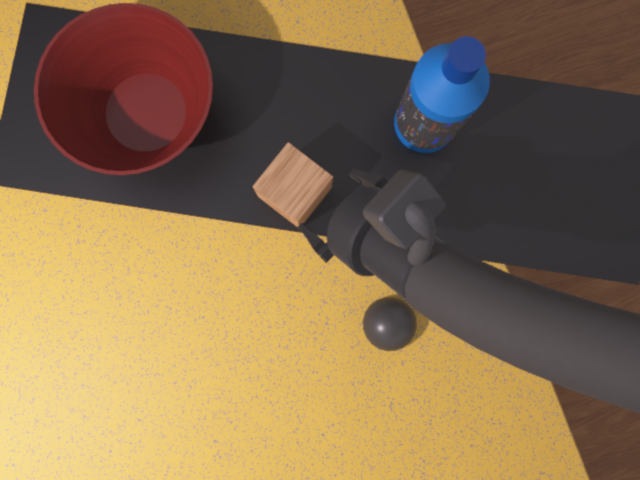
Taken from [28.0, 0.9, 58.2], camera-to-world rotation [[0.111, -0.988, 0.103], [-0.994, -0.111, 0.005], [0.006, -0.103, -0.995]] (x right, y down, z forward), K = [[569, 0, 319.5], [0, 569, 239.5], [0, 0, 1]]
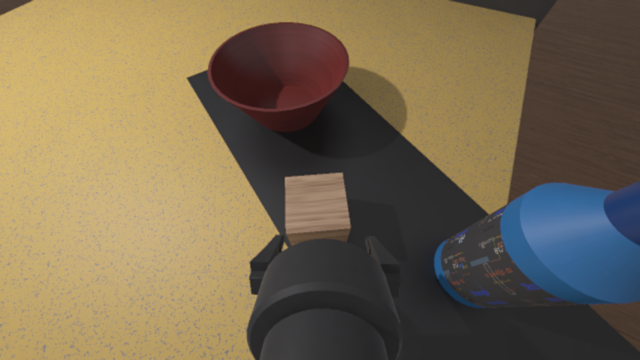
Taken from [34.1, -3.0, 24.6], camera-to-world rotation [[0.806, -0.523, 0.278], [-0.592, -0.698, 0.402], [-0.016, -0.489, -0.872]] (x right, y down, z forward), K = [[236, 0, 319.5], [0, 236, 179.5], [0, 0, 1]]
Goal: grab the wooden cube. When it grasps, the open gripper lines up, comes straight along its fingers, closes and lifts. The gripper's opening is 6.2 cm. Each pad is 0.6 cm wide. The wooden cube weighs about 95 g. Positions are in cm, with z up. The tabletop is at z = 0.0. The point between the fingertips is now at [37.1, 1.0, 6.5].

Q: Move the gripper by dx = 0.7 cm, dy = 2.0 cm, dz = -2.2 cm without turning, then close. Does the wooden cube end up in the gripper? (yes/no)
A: yes
